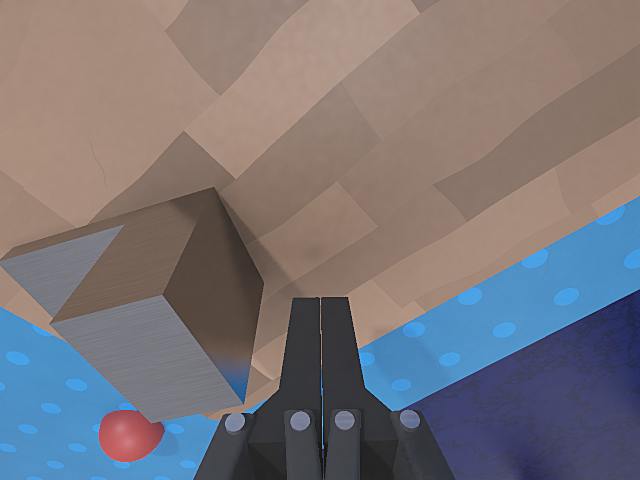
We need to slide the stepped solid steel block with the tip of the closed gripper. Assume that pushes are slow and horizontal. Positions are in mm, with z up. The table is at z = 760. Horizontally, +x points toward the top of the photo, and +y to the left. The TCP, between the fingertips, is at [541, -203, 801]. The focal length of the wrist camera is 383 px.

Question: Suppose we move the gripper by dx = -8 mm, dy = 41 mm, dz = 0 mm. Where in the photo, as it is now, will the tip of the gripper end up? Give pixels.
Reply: [205, 337]

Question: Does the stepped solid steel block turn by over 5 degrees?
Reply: Yes

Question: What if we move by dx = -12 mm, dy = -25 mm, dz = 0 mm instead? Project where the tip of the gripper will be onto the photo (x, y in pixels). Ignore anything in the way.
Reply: [389, 343]

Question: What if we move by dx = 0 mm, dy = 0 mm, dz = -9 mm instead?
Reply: [320, 303]
